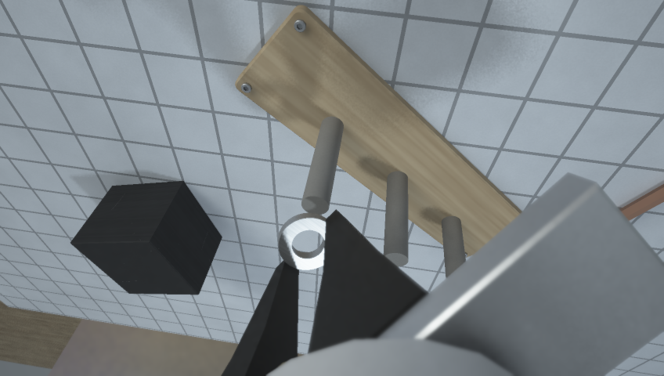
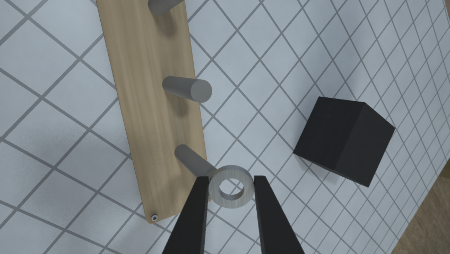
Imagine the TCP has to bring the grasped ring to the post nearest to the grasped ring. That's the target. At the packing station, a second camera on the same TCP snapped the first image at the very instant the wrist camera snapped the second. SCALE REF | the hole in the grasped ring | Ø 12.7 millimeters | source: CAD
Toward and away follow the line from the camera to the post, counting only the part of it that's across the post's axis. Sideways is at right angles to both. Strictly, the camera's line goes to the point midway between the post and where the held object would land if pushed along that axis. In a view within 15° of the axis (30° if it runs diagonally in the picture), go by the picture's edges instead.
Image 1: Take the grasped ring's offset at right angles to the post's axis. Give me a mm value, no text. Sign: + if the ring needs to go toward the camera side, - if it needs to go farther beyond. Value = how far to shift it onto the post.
4.2

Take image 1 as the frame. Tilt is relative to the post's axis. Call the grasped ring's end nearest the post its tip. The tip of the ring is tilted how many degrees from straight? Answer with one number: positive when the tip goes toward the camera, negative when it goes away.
-27°

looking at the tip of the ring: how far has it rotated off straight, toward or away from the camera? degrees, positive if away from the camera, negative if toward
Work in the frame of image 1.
+27°

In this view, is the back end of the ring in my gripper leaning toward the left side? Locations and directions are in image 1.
No
